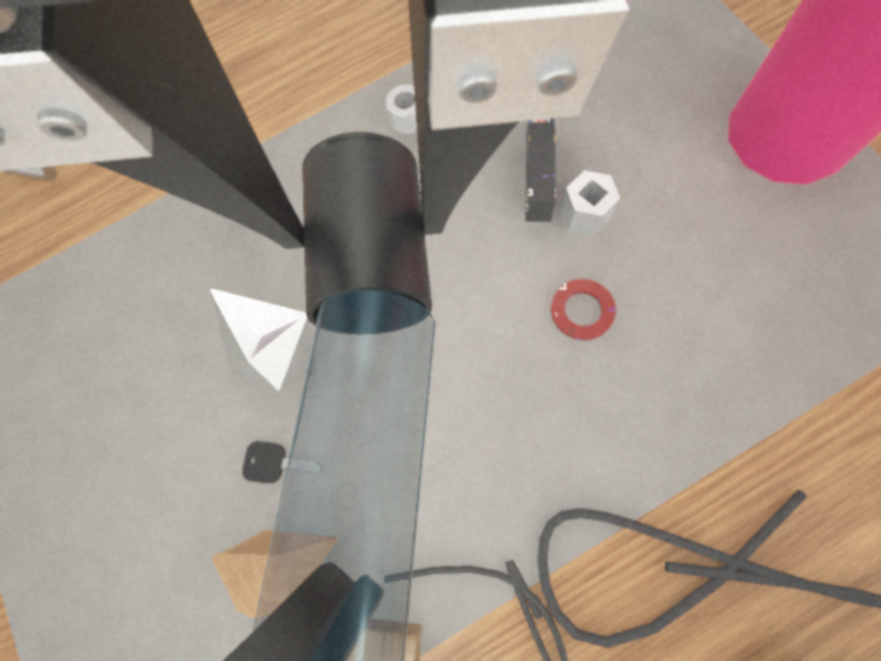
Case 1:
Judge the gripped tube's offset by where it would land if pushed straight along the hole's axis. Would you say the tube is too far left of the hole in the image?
No
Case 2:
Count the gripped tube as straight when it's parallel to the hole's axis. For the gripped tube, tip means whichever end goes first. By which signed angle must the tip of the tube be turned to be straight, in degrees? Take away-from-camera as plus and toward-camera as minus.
-7°
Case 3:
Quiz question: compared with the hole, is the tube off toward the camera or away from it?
Toward it
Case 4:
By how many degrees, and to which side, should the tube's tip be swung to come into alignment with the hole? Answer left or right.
11 degrees, left
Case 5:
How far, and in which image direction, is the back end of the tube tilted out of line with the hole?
11° to the left
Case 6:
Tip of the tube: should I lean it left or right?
Left.
